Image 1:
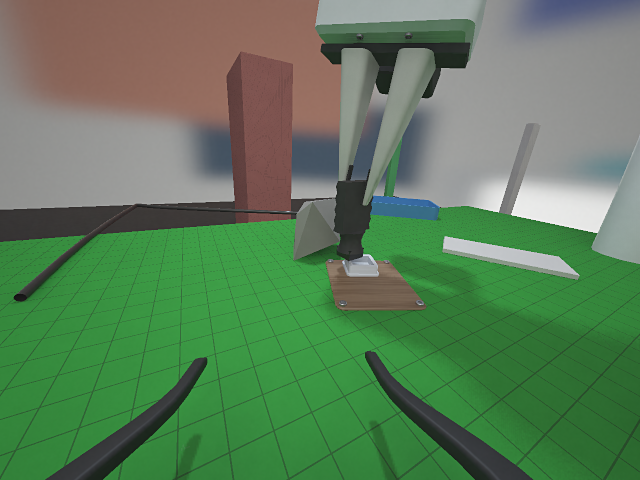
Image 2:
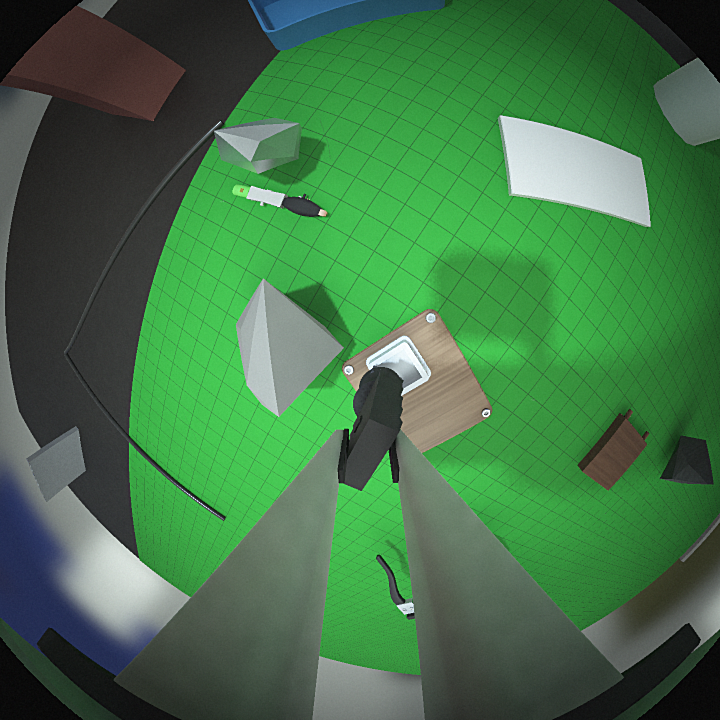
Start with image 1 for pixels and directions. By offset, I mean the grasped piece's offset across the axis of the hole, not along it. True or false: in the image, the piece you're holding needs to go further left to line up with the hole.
False
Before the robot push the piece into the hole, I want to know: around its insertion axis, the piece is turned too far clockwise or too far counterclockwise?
Too far counterclockwise
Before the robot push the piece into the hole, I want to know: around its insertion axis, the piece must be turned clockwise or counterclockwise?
Clockwise
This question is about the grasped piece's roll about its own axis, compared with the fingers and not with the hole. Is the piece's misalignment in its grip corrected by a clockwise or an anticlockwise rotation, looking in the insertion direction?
Anticlockwise
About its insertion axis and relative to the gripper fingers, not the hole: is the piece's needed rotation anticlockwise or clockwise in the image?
anticlockwise
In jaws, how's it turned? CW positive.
+25°
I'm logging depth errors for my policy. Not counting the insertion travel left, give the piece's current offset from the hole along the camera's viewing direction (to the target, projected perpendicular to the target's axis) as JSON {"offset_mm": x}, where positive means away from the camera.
{"offset_mm": -2.6}
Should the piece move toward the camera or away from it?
away
